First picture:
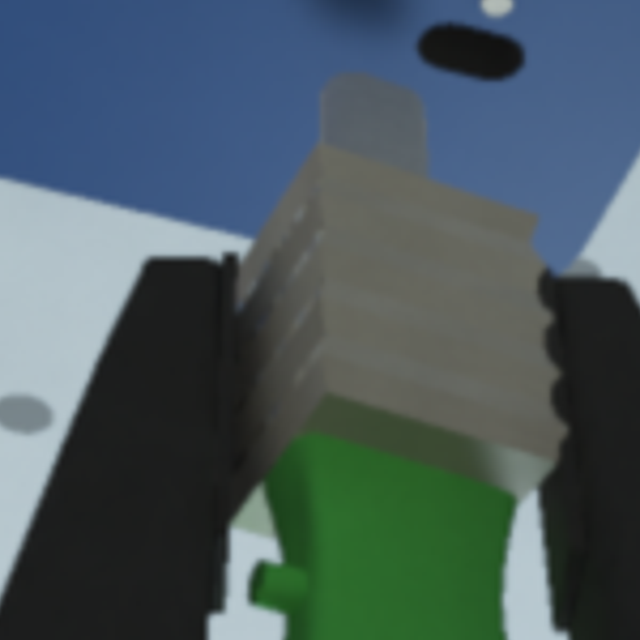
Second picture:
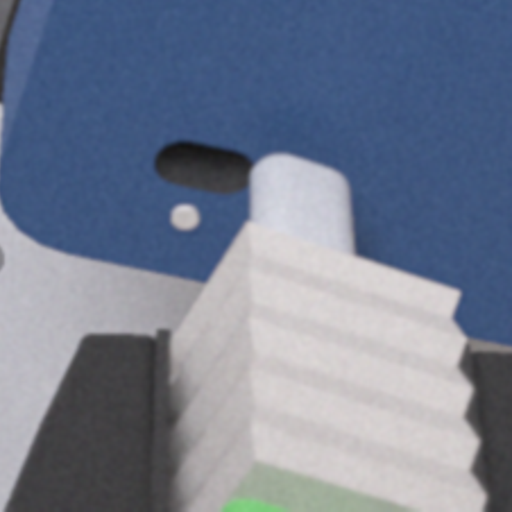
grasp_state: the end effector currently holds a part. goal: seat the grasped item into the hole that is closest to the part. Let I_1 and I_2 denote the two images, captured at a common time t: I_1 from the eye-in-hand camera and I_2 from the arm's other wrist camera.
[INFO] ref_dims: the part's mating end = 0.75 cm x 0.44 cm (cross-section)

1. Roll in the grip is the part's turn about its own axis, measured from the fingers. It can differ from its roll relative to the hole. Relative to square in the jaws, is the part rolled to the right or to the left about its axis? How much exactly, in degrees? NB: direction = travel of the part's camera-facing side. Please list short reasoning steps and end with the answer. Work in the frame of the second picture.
Across its tip, its midline runs from [253, 166] to [345, 197]
Square in the fingers, that would run from [248, 179] to [350, 184]
So it's rolled about 21° to the right
Final answer: 21 degrees right
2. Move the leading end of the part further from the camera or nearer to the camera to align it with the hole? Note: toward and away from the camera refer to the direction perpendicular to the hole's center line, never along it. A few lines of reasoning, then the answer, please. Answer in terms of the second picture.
The second picture: tip at [299, 182], hole at [204, 167]
The first picture: tip at [372, 100], hole at [471, 52]
Let g be the gap along the axis, d the offset away from the second picture's camera, and s the offset to the right in the second picture
s ≈ 6.9 mm
In the second picture it looks 1.2 mm out along the axis: 0.68 g + 0.73 d - 0.02 s = 1.2
In the first picture it looks 3.0 mm out along the axis: 0.69 g - 0.73 d - 0.03 s = 3.0
Solving: g = 3.3 mm, d = -1.3 mm
Final answer: further
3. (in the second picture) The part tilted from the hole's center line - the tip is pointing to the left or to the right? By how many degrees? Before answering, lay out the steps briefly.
Tip at [299, 182]
20 mm back along its center line: [309, 398]
If it were straight, that would be at [318, 396]
The difference has a component of 9.0 px to the left
At about 15.5 px/mm, that's 9.0 / 15.5 = 0.6 mm
Its back end leans asin(0.6 / 20) = 2° that way, so its tip points to the right
Final answer: 2 degrees right
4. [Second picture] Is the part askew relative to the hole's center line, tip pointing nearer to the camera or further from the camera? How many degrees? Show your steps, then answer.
If it were straight, the part would be seen about 44° from end-on
It's seen about 44° from end-on
Its back end leans 44 - 44 = 0°
Final answer: 0 degrees
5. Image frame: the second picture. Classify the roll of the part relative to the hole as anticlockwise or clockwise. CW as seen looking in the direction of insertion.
clockwise
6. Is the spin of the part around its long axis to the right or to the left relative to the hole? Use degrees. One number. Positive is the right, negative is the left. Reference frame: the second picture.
7
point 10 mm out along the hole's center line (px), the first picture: [477, 156]
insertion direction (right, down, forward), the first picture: [0.07, -0.59, 0.80]
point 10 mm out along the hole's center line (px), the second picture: [207, 265]
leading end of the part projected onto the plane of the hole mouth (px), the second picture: [297, 150]
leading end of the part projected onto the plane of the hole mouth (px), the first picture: [372, 66]
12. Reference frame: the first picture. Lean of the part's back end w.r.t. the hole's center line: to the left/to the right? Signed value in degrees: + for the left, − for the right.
-2
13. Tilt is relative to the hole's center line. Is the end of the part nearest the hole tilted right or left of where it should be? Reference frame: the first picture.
left
